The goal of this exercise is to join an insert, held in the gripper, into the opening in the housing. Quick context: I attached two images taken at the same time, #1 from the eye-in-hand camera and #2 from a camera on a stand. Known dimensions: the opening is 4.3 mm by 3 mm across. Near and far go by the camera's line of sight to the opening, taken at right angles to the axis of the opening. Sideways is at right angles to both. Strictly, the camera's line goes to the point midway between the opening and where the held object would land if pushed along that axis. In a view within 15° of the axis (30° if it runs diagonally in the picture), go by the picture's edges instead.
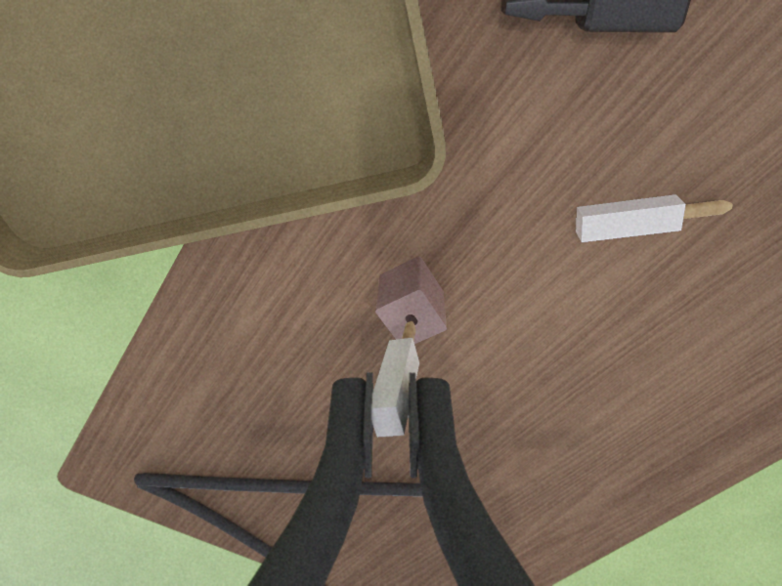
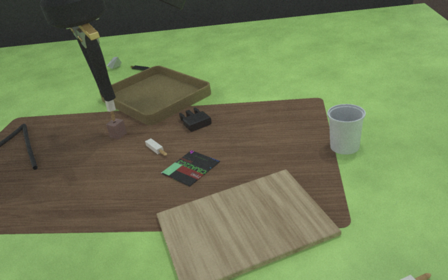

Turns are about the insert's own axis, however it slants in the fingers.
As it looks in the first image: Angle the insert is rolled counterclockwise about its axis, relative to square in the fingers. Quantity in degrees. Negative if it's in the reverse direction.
14.3
